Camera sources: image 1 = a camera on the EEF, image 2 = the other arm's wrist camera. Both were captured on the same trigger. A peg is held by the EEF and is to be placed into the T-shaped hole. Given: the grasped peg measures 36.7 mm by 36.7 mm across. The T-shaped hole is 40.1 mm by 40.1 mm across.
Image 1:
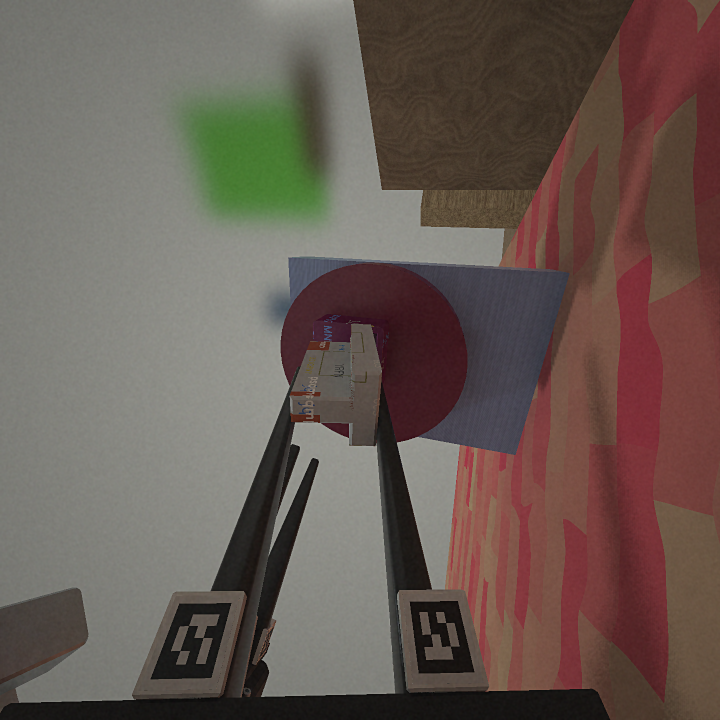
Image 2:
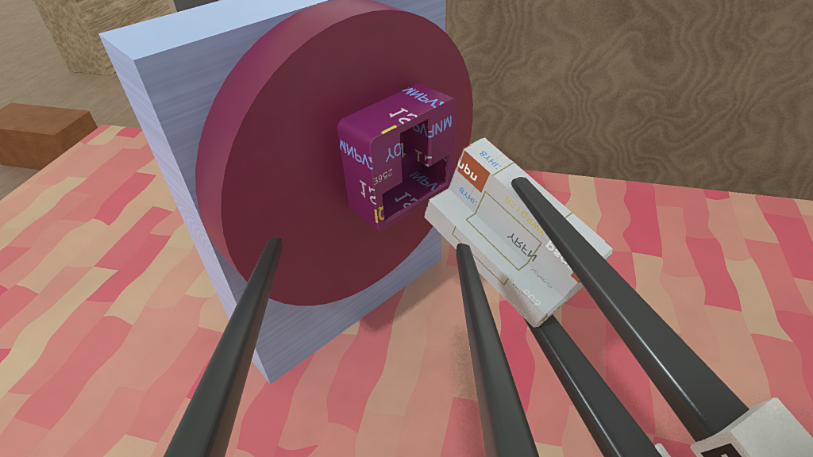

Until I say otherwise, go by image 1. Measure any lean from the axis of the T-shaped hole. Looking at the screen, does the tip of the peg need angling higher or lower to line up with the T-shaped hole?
Lower
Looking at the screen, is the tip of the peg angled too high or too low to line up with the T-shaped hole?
Too high
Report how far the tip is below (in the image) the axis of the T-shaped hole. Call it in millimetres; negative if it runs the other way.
-11.2
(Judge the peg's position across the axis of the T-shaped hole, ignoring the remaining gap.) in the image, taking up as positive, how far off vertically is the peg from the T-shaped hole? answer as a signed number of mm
+11.2 mm
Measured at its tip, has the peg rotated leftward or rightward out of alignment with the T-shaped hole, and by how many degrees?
Leftward, 16.5°
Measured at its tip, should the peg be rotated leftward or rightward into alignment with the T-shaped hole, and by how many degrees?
Rightward, 16.5°
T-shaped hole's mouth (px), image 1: [346, 358]
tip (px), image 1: [340, 351]
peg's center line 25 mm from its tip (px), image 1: [338, 367]
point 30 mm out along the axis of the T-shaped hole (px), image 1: [332, 375]
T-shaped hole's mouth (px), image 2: [416, 166]
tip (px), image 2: [461, 171]
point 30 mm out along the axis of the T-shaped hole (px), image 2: [467, 196]
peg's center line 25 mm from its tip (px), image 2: [502, 209]
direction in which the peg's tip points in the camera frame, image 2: [-0.65, -0.67, 0.35]
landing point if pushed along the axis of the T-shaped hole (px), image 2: [434, 157]
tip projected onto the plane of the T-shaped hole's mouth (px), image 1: [347, 343]
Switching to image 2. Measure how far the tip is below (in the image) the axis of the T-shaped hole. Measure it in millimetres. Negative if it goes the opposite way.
-7.6
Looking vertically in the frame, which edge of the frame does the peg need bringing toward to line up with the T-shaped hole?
The bottom edge
